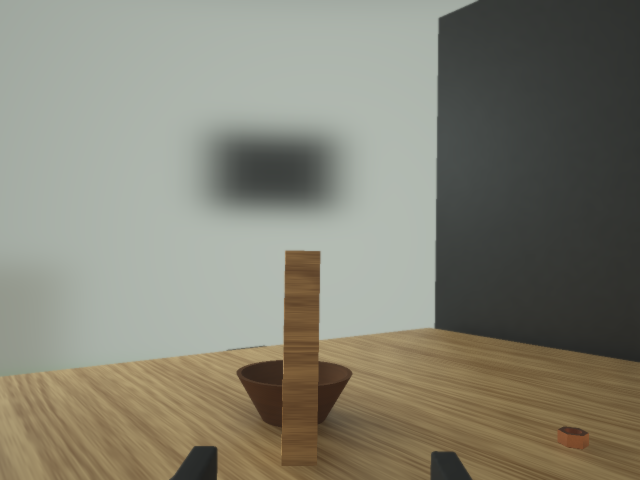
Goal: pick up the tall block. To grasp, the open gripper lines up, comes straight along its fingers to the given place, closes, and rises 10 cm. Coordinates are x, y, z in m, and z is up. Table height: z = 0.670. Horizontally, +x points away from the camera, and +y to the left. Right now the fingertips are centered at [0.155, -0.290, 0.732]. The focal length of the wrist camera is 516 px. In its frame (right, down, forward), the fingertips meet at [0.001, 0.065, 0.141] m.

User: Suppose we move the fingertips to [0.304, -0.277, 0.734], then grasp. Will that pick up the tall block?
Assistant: No

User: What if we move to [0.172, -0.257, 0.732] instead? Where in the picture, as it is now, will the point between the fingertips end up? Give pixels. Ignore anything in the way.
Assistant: [215, 450]

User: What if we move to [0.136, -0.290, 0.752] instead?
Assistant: [325, 425]
